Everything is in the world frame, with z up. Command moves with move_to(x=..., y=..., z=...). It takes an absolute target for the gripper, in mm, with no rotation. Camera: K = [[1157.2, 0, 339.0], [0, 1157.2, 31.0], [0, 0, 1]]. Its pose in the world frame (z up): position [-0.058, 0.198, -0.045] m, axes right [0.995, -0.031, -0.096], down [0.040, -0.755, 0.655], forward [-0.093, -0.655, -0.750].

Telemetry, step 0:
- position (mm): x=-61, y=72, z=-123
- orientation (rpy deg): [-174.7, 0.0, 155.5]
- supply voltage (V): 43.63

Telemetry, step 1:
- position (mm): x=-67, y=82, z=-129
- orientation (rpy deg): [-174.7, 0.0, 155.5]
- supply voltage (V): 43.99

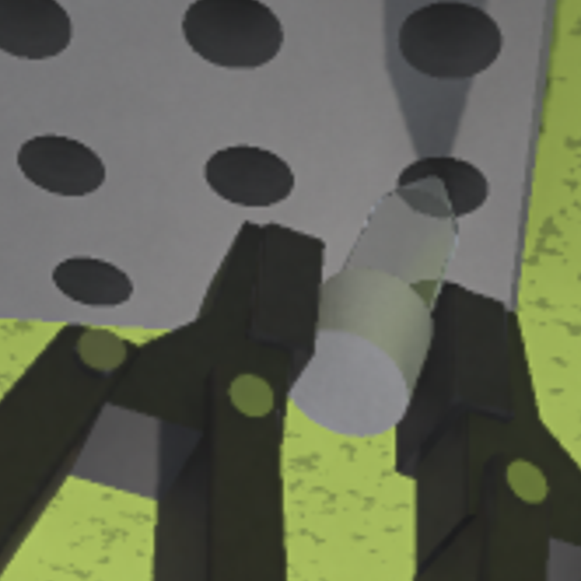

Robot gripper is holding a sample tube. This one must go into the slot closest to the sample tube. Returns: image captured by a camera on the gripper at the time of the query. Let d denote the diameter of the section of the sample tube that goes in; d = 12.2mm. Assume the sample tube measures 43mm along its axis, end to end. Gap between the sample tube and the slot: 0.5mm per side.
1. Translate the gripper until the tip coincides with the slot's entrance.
move_to(x=-66, y=81, z=-130)
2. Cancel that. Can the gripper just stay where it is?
move_to(x=-67, y=82, z=-129)
